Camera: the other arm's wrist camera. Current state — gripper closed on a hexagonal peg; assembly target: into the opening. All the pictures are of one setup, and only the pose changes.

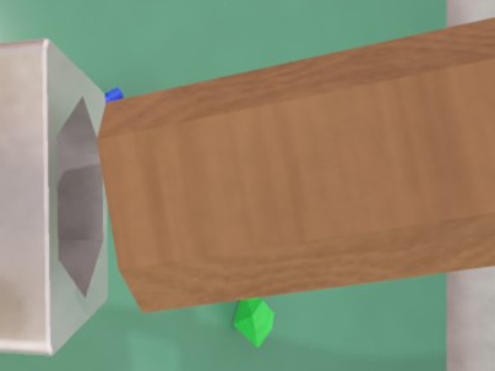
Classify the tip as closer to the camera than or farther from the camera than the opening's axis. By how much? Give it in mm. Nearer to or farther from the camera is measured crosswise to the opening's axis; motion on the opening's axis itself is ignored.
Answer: 5.7 mm closer
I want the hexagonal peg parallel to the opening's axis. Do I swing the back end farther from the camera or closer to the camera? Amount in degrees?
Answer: 2 degrees closer
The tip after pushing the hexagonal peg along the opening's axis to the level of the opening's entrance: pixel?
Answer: (74, 206)

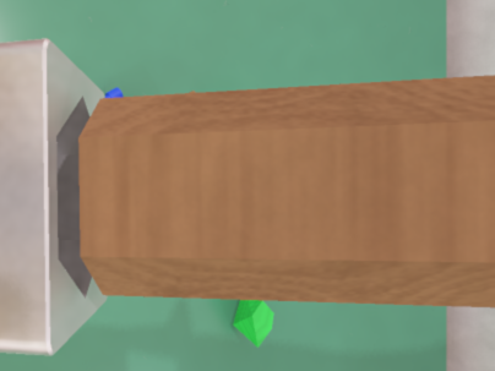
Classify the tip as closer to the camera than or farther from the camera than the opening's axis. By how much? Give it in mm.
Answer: 0.2 mm closer
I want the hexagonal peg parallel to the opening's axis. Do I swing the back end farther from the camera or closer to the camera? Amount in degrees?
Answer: 0 degrees
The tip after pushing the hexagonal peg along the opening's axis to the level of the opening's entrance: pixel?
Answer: (83, 197)

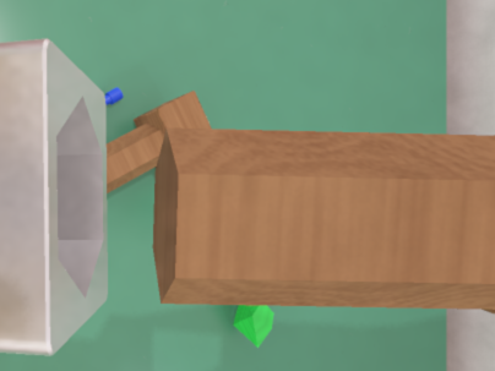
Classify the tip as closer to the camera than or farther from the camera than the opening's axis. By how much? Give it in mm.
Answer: 11.2 mm farther
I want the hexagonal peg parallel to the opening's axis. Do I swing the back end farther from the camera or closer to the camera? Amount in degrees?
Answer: 14 degrees closer
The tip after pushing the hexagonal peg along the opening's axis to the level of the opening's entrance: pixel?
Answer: (99, 217)

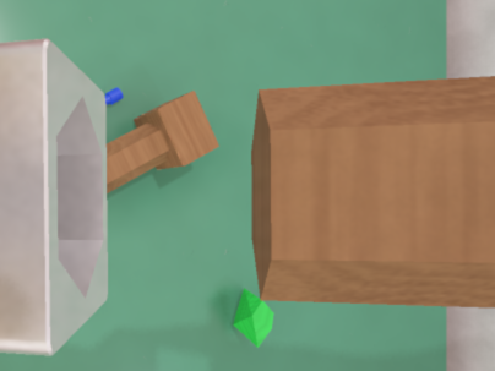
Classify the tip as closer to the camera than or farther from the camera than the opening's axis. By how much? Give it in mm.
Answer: 0.0 mm
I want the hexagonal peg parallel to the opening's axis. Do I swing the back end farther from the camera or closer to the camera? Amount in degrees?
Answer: 0 degrees
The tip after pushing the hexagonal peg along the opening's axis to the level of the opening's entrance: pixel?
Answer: (84, 197)

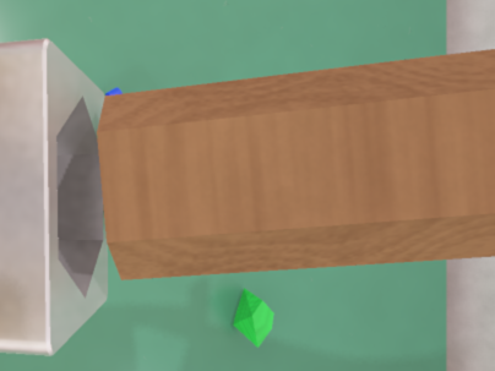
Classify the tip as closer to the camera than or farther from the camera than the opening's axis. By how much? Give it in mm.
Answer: 5.3 mm farther
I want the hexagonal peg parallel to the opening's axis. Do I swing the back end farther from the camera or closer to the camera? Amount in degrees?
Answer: 4 degrees closer
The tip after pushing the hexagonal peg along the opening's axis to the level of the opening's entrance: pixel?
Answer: (91, 188)

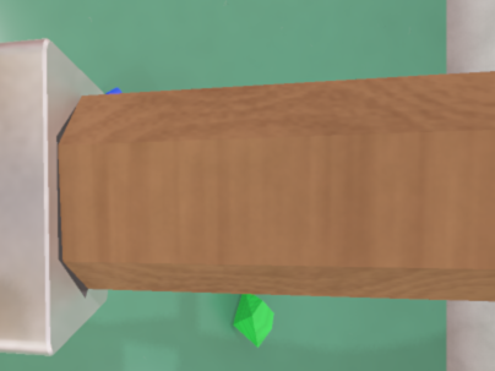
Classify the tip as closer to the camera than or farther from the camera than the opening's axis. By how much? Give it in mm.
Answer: 0.2 mm farther
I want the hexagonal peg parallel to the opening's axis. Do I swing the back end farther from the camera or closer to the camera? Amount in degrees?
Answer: 0 degrees
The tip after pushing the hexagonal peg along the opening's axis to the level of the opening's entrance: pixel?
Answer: (84, 194)

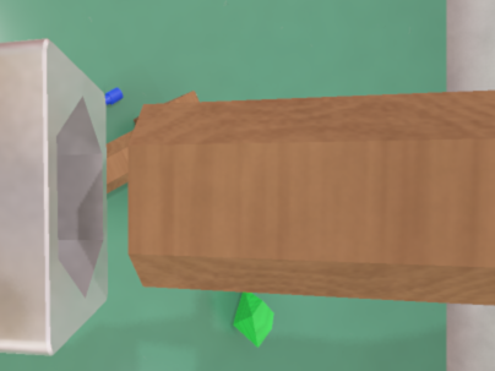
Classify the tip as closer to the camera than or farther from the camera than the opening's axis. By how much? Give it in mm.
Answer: 7.6 mm farther
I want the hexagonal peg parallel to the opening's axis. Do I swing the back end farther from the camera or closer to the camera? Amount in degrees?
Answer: 2 degrees farther
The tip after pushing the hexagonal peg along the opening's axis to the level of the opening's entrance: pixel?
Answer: (94, 197)

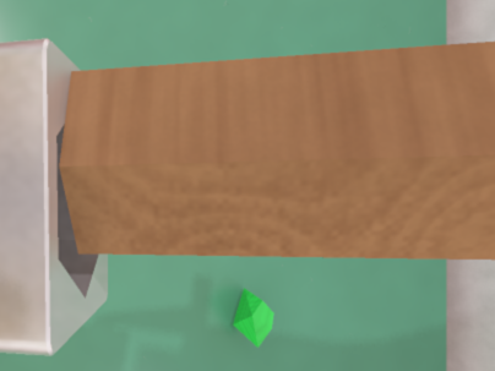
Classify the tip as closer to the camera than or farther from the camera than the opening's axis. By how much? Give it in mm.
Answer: 2.3 mm farther
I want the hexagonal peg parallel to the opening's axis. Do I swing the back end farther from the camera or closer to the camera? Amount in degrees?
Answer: 0 degrees
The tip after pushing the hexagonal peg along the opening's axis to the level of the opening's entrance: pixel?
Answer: (86, 162)
